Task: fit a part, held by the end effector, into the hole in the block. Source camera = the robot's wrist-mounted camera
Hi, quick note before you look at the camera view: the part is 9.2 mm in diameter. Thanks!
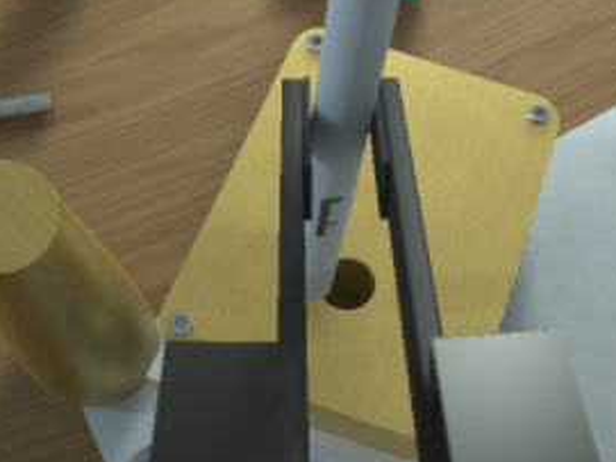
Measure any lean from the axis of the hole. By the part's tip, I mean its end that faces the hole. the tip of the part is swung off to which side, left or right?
left

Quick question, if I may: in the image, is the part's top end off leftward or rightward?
It is off 3.0° rightward.

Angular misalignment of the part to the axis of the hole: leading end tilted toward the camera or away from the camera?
Toward

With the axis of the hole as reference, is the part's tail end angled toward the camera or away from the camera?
Away

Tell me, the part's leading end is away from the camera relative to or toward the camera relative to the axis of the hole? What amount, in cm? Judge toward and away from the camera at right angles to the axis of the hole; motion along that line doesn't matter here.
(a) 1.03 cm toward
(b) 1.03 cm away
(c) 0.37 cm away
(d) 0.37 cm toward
d

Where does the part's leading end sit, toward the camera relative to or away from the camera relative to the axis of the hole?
Toward

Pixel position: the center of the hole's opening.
(346, 283)

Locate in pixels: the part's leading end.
(309, 283)

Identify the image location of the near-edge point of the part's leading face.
(307, 298)

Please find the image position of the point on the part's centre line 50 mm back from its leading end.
(332, 162)

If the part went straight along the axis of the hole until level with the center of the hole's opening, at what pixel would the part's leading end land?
(308, 296)
